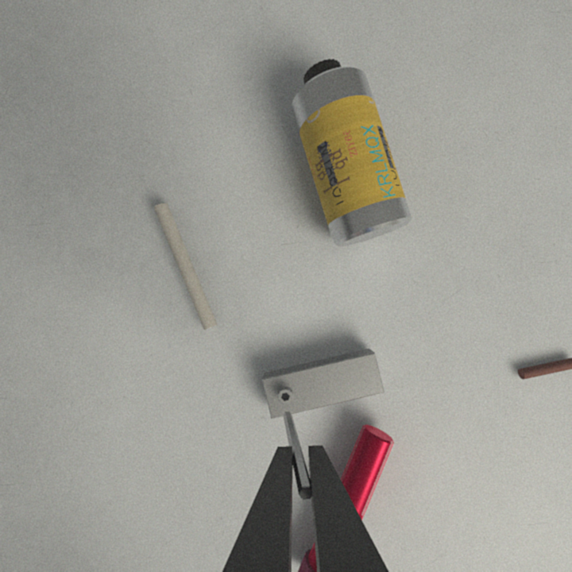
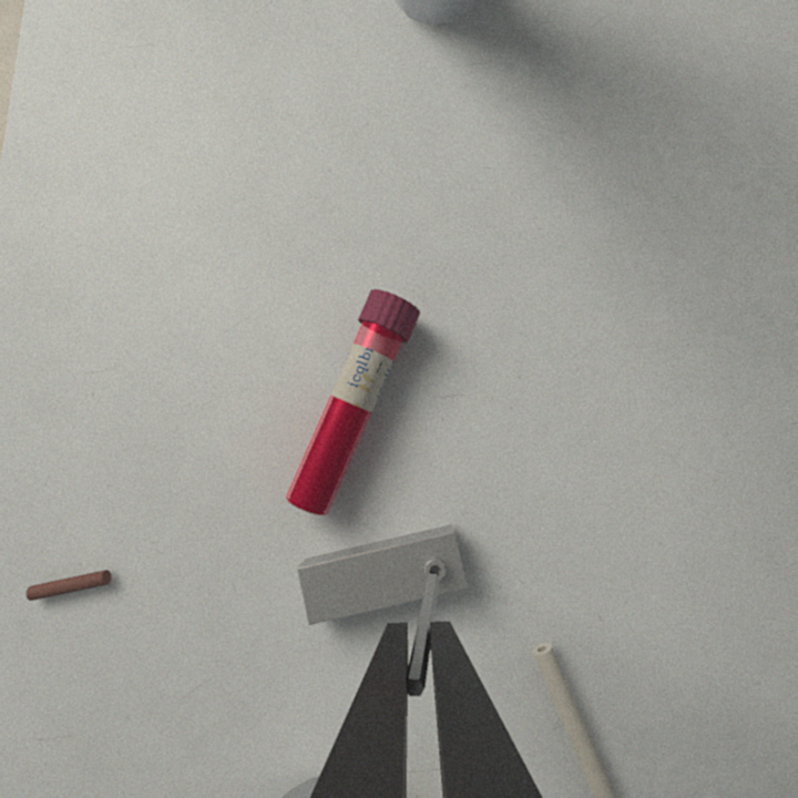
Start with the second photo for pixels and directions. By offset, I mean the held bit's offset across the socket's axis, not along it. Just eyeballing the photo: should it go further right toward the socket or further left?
It should go further right.
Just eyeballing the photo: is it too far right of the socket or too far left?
It's too far left.
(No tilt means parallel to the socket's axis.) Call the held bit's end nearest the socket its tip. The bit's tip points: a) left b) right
b
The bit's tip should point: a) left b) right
a
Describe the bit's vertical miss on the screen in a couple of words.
Too far up
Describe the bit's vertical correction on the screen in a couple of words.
Move it down
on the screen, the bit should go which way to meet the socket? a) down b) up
a
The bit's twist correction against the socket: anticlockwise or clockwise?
The twist correction is anticlockwise.
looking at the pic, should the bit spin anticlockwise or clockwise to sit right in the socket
anticlockwise
